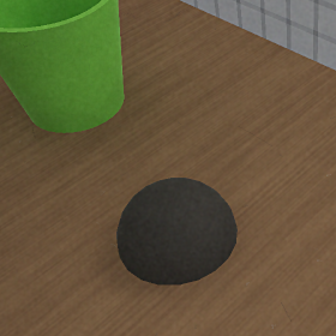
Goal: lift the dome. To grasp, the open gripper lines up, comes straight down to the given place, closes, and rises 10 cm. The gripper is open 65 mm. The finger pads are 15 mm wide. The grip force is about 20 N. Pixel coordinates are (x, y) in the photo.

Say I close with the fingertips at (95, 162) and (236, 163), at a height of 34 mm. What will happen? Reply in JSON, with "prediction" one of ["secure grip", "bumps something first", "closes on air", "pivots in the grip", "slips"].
{"prediction": "closes on air"}
